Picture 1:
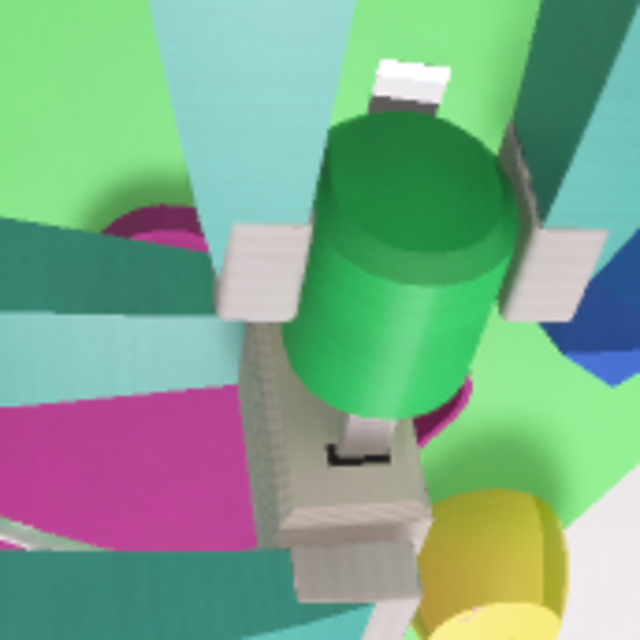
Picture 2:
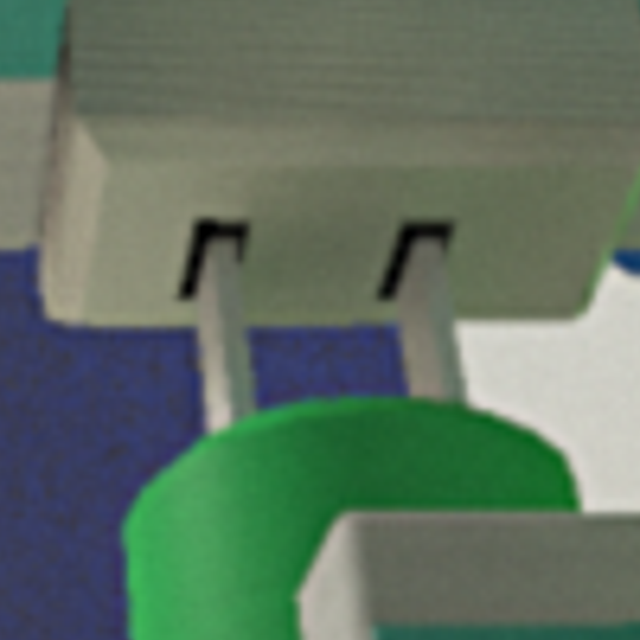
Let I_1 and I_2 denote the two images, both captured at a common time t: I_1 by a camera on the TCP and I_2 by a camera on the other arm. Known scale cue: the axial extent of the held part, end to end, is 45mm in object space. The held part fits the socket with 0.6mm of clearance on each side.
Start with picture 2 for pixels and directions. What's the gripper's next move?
It's lined up and straight, so slide it straight in.

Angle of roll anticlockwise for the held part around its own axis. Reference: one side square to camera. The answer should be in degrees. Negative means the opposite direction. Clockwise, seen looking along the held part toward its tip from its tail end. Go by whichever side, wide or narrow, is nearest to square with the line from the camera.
-15
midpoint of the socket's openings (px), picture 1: (351, 413)
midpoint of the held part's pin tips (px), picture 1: (353, 412)
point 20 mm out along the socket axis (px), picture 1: (376, 322)
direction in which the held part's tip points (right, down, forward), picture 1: [-0.01, 0.67, 0.74]
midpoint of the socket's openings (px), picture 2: (315, 260)
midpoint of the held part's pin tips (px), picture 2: (316, 265)
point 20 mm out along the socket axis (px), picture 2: (355, 547)
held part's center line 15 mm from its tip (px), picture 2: (346, 476)
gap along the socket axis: 0.2 mm
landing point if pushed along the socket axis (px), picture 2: (315, 263)
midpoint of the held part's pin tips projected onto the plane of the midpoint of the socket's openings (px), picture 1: (352, 413)
